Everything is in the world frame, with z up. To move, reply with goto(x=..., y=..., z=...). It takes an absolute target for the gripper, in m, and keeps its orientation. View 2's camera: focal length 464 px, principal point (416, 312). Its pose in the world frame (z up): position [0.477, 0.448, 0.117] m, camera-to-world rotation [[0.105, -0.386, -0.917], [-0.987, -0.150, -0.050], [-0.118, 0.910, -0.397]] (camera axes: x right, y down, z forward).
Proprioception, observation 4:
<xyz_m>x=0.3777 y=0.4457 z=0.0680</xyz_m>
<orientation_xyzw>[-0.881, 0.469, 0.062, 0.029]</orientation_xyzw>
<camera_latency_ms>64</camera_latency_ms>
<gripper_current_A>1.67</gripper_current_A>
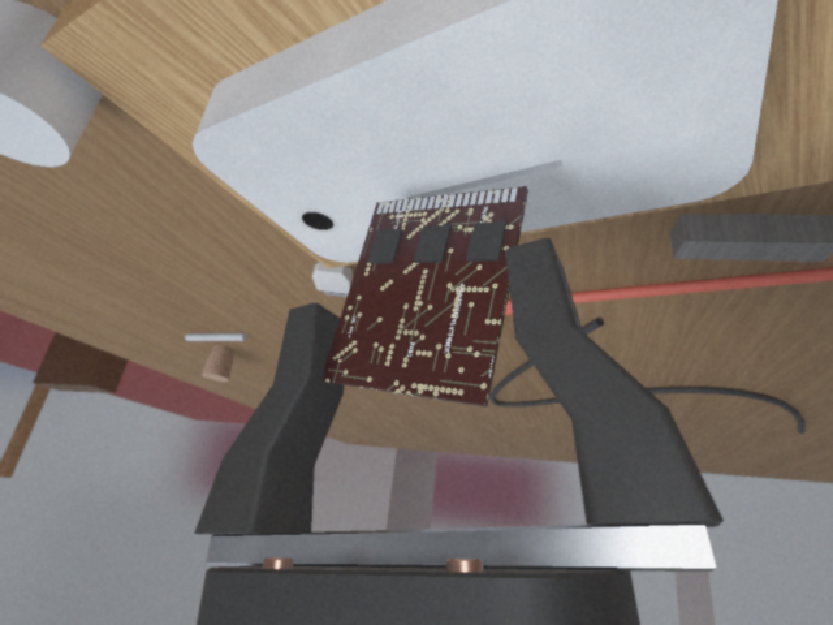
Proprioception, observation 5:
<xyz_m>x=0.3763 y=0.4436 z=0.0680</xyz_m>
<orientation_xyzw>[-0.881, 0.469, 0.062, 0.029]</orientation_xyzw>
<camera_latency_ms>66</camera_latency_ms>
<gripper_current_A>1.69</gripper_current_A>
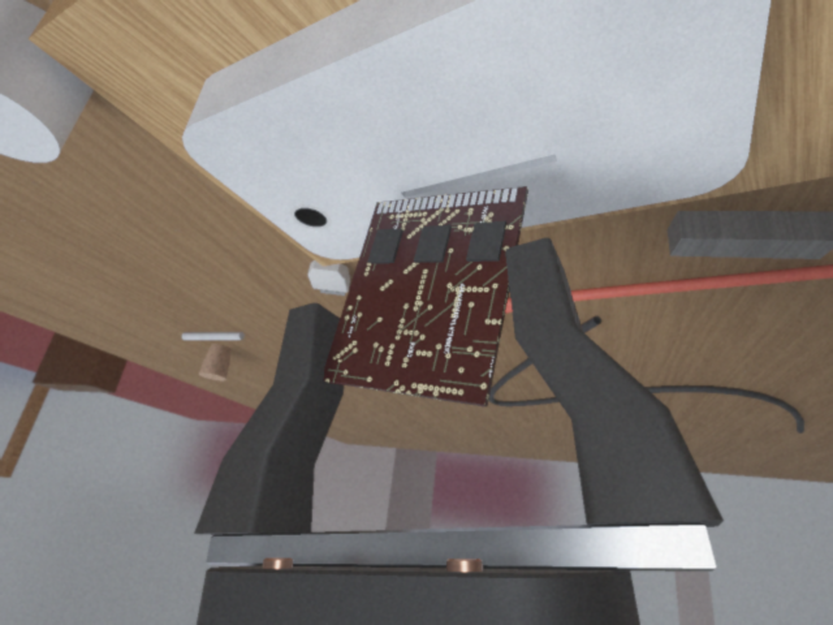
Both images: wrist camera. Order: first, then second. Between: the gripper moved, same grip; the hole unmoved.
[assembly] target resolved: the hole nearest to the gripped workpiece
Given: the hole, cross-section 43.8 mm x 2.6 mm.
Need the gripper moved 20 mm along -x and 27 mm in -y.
goto(x=0.3563, y=0.4166, z=0.0680)
